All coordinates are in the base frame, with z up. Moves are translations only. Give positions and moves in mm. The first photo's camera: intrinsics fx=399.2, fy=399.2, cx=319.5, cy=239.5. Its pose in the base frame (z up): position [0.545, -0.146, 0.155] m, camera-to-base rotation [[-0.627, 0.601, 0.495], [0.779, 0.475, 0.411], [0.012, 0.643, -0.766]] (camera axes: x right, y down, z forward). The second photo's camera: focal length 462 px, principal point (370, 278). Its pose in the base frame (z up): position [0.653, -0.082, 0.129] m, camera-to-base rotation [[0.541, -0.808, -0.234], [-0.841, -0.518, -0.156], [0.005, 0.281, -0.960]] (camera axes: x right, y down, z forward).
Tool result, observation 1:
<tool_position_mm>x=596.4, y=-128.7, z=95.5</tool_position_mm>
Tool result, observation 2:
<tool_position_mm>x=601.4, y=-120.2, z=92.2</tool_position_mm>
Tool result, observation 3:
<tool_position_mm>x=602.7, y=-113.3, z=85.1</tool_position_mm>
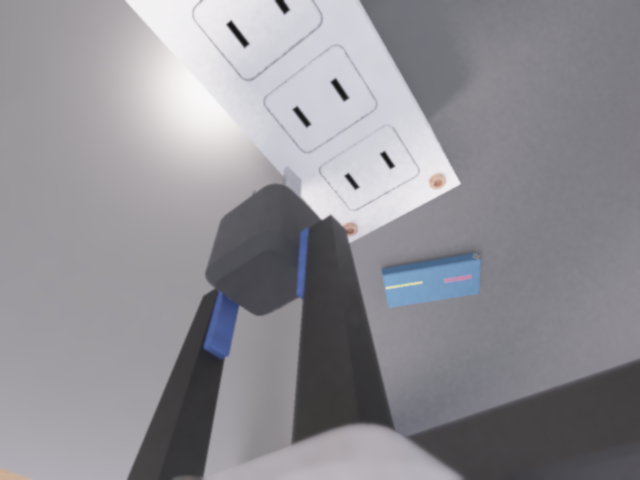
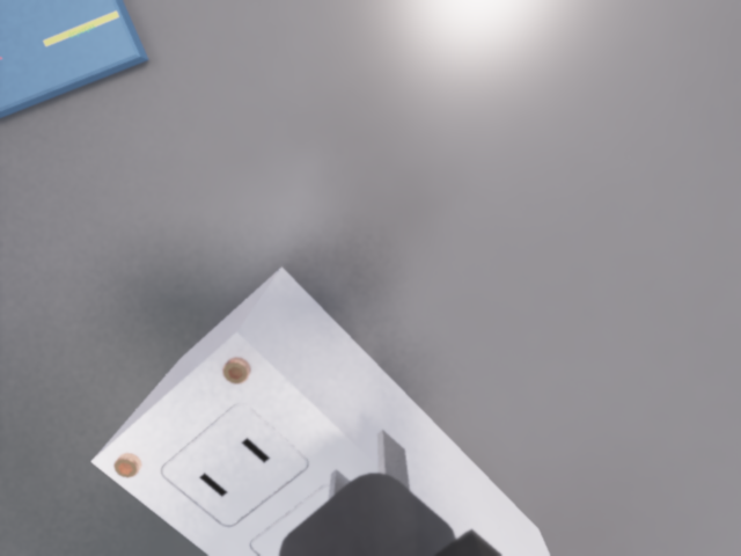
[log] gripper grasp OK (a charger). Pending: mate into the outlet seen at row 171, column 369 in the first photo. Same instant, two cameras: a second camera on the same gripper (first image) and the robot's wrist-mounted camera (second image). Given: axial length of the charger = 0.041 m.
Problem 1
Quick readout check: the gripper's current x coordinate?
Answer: 602.7

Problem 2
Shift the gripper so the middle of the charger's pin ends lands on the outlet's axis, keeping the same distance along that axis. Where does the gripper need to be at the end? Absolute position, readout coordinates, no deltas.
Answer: x=583.3, y=-92.7, z=85.1
